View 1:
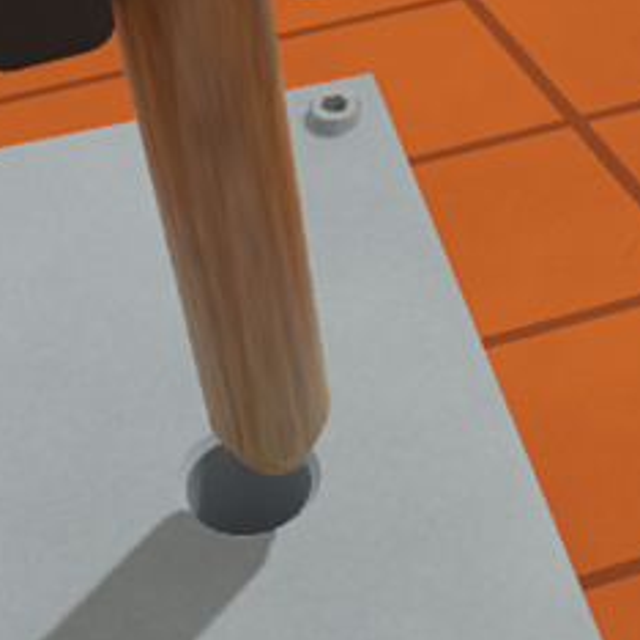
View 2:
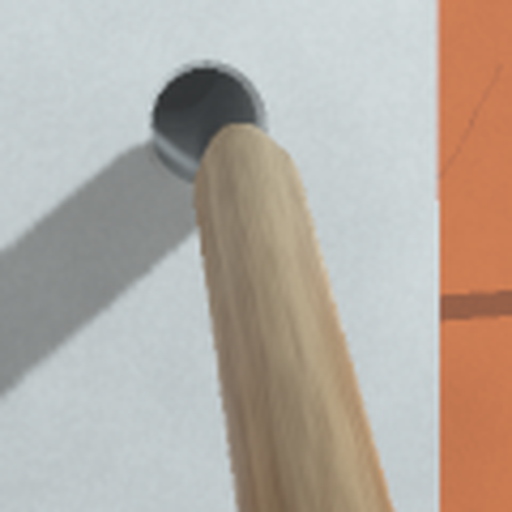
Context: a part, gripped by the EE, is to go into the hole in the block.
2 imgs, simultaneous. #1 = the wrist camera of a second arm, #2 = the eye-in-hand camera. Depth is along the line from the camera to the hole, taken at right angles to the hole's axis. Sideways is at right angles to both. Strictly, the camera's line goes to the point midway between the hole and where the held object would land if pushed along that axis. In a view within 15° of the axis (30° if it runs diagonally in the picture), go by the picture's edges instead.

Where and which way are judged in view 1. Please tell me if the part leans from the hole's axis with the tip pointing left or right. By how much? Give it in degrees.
right, 2 degrees
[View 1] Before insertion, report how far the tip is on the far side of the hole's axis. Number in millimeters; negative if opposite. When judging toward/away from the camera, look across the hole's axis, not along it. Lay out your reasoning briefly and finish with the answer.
View 1: tip at (275, 441), hole at (247, 479)
View 2: tip at (240, 156), hole at (205, 128)
Let g be the gap along the axis, d the offset away from view 1's camera, and s the offset to the right in view 1
s ≈ 2.9 mm
In view 1 it looks 3.0 mm out along the axis: 0.63 g + 0.78 d - 0.01 s = 3.0
In view 2 it looks 3.9 mm out along the axis: 0.32 g - 0.76 d + 0.57 s = 3.9
Solving: g = 5.6 mm, d = -0.6 mm
Answer: -0.6
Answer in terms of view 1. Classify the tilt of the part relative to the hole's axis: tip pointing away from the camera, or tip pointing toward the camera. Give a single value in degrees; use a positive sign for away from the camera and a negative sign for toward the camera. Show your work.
If it were straight, the part would be seen about 40° from end-on
It's seen about 29° from end-on
Its rear end leans 40 - 29 = 11° toward the camera, so its tip points away from the camera
Answer: 11
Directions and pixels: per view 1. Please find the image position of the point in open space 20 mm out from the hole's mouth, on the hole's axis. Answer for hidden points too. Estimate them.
(228, 331)
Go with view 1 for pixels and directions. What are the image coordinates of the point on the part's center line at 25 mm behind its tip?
(247, 292)
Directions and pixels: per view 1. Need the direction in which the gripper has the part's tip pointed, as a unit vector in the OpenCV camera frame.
[-0.01, 0.55, 0.84]
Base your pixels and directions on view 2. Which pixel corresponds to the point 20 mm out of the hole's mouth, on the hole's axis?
(239, 197)
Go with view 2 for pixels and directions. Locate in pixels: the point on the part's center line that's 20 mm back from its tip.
(265, 275)
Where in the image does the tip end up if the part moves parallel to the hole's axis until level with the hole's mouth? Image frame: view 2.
(231, 138)
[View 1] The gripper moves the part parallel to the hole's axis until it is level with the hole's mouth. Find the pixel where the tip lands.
(280, 480)
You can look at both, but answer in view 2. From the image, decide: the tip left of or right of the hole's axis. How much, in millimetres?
right, 1.9 mm
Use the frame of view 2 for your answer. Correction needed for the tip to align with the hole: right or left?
left
